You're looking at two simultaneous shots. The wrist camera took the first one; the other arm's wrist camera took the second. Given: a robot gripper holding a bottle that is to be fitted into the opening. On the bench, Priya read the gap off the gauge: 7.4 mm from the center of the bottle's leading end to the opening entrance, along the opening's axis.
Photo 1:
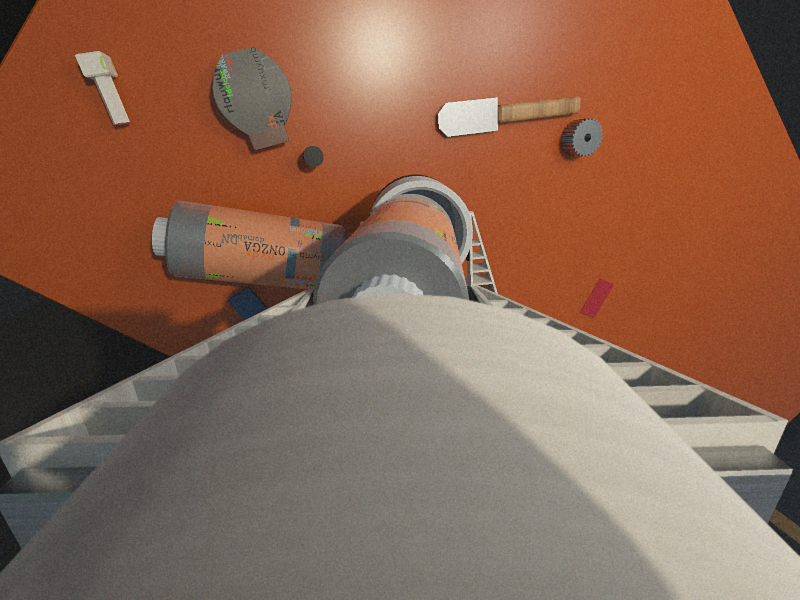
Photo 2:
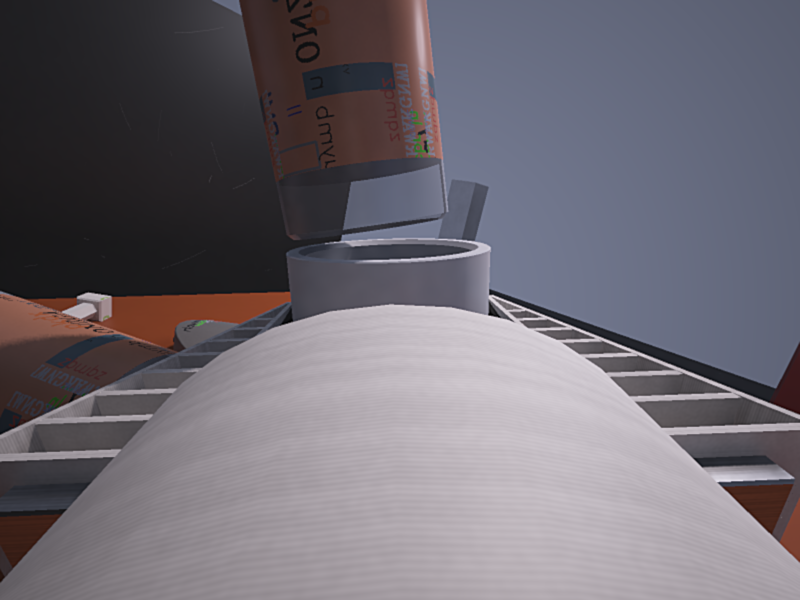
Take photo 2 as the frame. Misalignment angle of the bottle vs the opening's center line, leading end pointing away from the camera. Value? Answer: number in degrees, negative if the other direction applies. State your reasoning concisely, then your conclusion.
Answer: If it were straight, the bottle would be seen about 87° from end-on
It's seen about 88° from end-on
Its tail end leans 88 - 87 = 1° away from the camera, so its leading end points toward the camera
=> -1
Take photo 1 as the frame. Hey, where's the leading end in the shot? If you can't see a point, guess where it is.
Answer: (410, 238)
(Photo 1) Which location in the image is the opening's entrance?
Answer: (419, 235)
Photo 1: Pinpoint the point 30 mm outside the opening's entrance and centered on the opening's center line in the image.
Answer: (423, 245)
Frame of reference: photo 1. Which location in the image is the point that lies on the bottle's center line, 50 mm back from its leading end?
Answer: (405, 256)
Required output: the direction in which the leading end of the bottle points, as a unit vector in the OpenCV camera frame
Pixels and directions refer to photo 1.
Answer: [0.09, -0.37, 0.93]
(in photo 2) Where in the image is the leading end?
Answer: (368, 228)
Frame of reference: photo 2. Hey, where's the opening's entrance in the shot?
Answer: (388, 247)
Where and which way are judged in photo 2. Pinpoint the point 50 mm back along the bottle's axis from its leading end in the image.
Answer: (346, 83)
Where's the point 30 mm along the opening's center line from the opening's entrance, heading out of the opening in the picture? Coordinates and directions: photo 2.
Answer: (385, 164)
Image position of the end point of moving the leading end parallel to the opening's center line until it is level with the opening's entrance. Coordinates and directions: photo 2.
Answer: (369, 247)
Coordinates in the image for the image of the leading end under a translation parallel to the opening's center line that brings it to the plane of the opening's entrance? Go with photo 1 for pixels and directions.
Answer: (409, 235)
